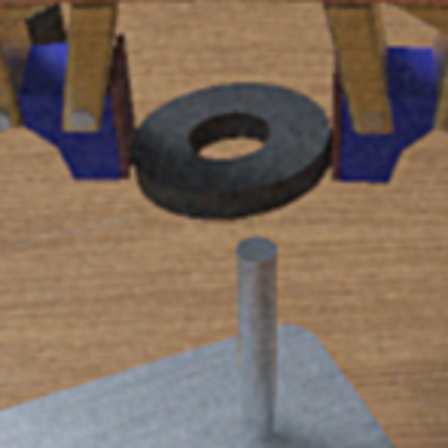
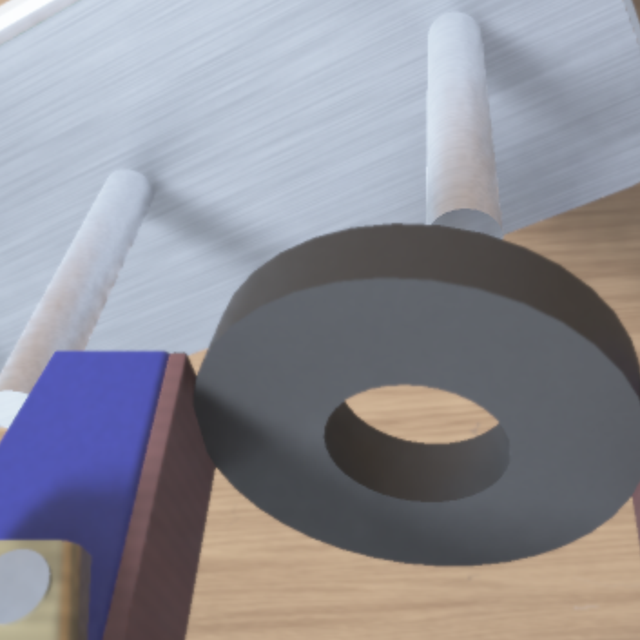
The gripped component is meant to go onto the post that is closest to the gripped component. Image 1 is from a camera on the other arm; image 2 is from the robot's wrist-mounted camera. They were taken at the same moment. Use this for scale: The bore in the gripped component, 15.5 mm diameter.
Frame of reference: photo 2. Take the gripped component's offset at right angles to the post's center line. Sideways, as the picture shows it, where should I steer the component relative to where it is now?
Further right

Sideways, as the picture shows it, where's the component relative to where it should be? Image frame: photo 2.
Too far left

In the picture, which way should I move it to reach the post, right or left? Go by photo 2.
right

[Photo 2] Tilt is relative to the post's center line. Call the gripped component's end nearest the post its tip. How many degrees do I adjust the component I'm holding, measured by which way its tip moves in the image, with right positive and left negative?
-6°
